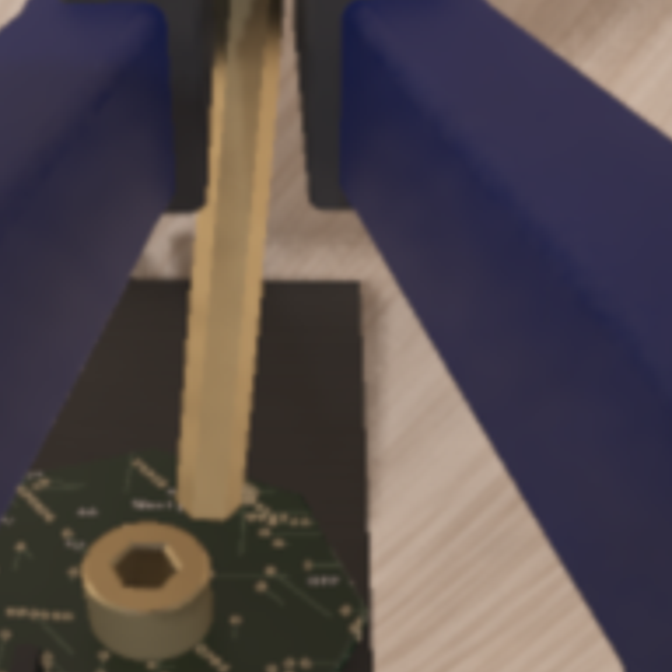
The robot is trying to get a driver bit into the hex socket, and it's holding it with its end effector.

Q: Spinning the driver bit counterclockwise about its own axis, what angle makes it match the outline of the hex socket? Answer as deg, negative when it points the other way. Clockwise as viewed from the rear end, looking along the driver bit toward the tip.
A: -3

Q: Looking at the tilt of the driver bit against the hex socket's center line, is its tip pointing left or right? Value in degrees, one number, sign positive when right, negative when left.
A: -7

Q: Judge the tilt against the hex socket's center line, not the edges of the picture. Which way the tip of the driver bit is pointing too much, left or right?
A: It points too much to the left.

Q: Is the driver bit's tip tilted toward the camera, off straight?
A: Yes.

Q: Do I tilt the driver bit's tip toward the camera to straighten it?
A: No.

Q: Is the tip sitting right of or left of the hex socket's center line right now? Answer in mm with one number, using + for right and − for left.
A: 7

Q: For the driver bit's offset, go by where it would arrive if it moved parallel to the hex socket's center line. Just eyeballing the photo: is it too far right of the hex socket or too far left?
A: It's too far right.

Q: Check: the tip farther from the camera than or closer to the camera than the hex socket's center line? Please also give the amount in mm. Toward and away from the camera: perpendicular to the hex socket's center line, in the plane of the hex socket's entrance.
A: 1 mm closer

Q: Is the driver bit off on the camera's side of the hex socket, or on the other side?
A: the camera's side
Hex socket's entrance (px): (145, 565)
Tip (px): (208, 505)
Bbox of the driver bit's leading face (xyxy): [178, 490, 238, 521]
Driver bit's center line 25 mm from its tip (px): (226, 281)
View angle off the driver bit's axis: 55°
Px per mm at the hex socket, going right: 9.7
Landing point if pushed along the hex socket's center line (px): (212, 571)
